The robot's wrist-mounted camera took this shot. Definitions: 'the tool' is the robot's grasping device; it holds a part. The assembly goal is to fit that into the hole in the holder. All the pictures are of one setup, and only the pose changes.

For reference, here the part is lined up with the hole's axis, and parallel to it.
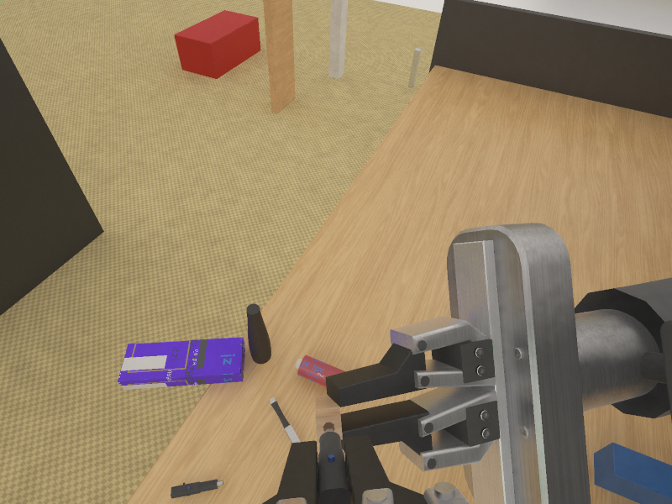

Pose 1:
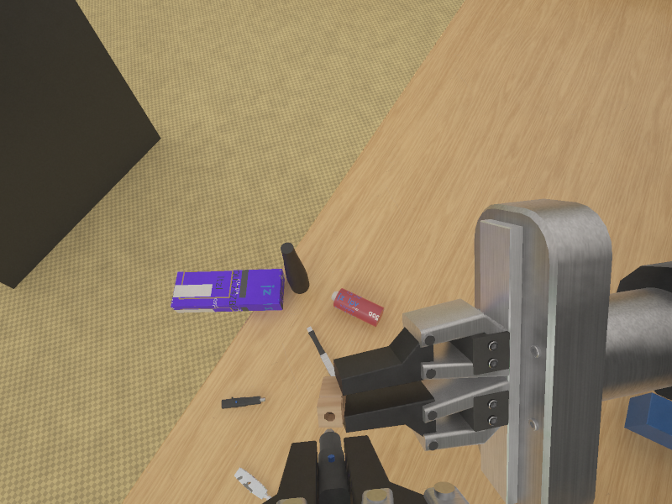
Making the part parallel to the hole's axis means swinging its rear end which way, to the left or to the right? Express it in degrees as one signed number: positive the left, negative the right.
6
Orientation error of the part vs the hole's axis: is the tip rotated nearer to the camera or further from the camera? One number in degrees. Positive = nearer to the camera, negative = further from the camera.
-15
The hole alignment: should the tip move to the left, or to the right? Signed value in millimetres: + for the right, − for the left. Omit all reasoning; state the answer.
-0.9
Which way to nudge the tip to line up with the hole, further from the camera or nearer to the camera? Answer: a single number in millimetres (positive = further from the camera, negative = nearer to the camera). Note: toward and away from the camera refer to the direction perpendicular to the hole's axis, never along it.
1.4
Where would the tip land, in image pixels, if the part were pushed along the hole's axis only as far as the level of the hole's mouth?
(332, 414)

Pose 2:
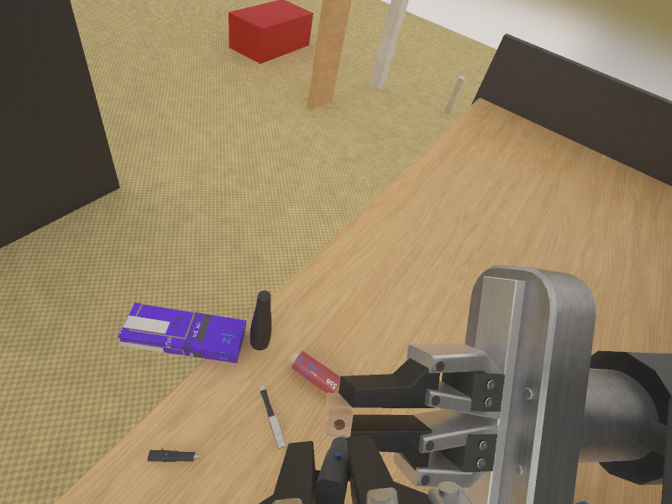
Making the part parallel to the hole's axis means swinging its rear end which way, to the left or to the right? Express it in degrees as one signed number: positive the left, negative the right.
-8
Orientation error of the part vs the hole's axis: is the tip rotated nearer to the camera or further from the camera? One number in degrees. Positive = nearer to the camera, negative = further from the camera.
-7
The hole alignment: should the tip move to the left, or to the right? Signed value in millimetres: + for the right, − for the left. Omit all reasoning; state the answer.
-0.4
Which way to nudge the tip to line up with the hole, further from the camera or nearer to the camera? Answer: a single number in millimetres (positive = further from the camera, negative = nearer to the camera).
-1.4
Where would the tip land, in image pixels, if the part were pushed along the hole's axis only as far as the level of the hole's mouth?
(341, 428)

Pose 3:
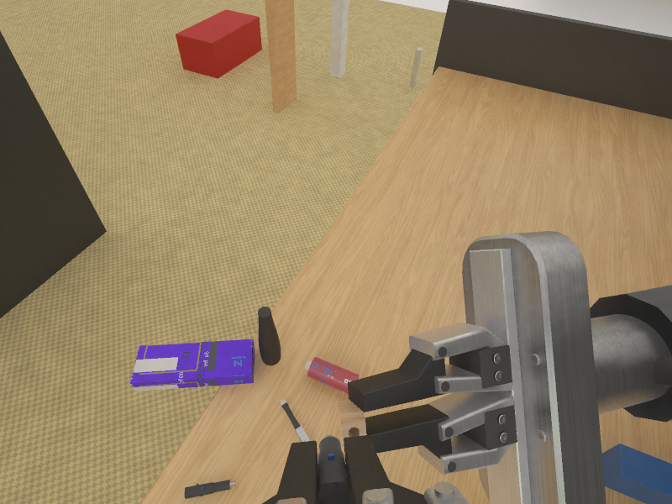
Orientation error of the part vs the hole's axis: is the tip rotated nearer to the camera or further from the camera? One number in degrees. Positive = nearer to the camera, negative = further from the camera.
-5
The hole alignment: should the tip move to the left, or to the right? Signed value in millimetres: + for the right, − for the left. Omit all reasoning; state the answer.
9.6
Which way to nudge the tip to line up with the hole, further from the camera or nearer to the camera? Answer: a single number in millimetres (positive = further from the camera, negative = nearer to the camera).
3.0
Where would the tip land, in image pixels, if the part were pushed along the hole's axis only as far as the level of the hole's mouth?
(328, 429)

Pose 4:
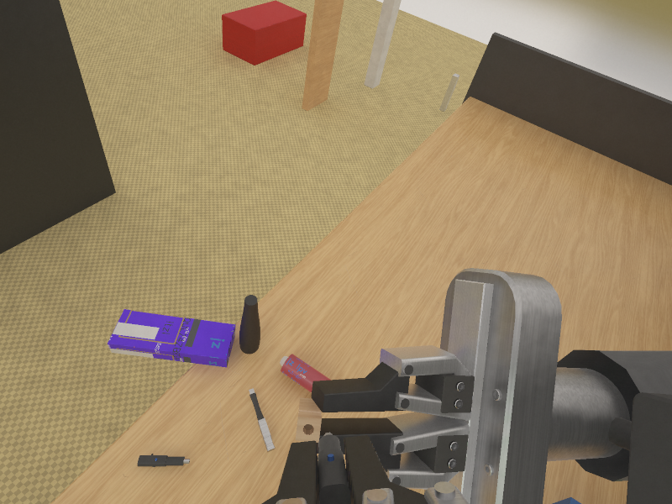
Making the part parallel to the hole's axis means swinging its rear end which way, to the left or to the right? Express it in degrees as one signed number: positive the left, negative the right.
1
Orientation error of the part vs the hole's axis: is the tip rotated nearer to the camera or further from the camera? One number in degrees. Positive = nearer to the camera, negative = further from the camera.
-3
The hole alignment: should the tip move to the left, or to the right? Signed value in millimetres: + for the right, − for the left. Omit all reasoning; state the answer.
-7.7
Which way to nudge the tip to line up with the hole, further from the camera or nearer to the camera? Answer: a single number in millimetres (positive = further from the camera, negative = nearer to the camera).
3.2
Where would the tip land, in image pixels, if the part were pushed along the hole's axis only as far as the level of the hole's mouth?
(327, 421)

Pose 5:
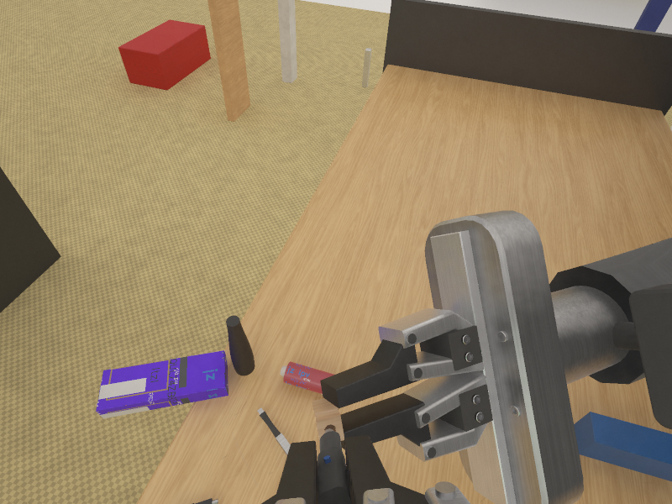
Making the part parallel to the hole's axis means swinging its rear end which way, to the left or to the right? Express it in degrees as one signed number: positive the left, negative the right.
-4
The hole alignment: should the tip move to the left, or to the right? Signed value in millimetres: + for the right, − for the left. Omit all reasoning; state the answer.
0.7
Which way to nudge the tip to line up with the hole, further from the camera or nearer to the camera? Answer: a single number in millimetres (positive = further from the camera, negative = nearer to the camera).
1.3
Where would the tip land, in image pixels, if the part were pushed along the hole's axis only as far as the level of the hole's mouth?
(327, 427)

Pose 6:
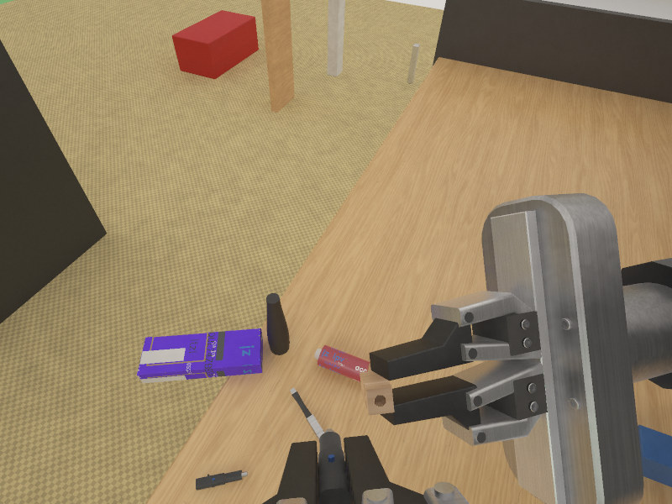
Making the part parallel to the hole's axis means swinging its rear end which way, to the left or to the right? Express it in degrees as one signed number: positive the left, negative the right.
0
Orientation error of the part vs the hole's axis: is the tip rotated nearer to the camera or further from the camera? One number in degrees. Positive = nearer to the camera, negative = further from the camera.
0
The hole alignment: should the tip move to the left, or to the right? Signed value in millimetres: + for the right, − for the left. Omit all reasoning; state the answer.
21.3
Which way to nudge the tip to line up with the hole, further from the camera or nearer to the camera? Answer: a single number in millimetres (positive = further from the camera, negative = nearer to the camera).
-6.6
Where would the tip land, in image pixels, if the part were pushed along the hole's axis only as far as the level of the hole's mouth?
(329, 433)

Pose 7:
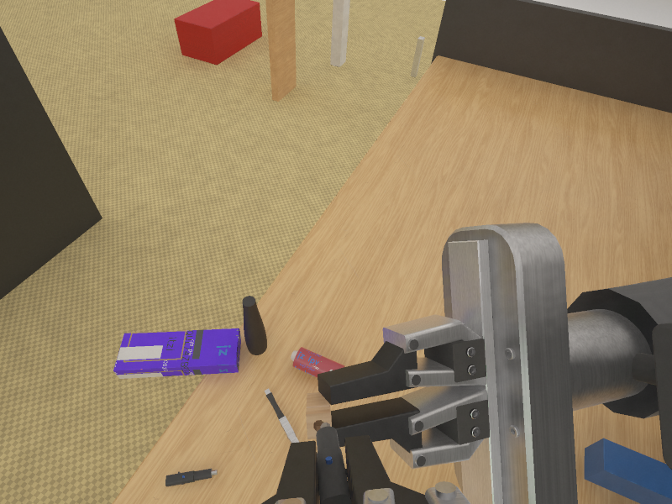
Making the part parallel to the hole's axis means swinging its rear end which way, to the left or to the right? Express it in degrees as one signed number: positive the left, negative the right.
2
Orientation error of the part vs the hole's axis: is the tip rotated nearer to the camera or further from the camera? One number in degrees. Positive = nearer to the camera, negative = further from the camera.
4
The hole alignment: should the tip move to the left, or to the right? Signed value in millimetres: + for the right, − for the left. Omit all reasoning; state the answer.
-2.3
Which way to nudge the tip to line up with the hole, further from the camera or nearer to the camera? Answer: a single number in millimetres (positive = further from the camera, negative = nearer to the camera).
2.0
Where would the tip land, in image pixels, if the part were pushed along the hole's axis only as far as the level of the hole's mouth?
(325, 420)
